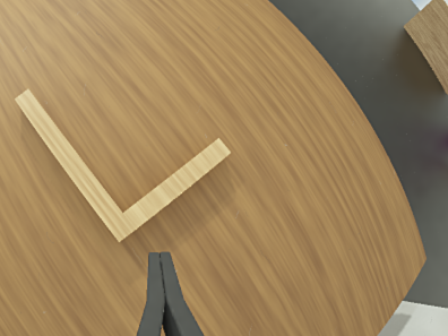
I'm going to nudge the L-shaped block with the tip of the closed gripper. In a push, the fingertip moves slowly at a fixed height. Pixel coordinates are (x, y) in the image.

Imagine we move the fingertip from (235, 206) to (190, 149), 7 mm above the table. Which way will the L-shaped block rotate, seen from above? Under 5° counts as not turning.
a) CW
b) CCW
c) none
b
